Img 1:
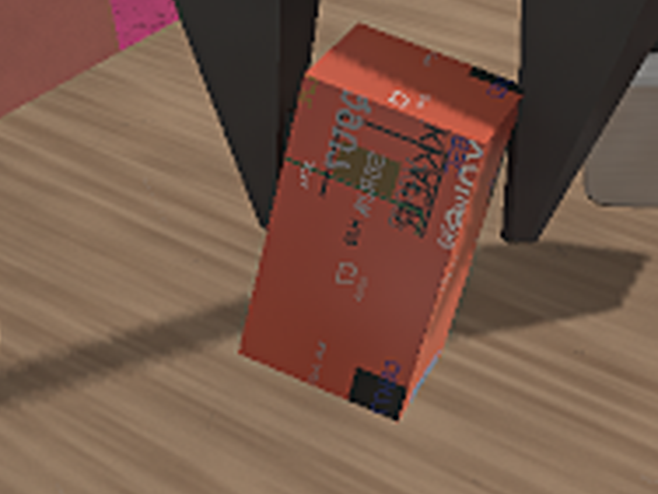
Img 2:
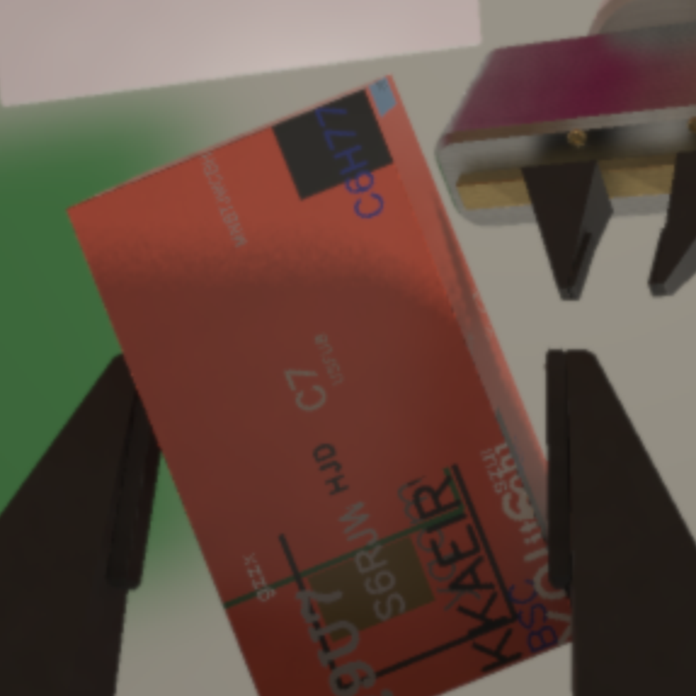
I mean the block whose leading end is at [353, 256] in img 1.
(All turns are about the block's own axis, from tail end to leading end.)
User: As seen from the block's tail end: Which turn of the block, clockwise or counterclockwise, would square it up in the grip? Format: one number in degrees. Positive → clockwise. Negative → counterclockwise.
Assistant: 22

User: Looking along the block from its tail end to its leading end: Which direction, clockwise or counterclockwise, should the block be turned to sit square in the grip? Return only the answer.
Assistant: Clockwise
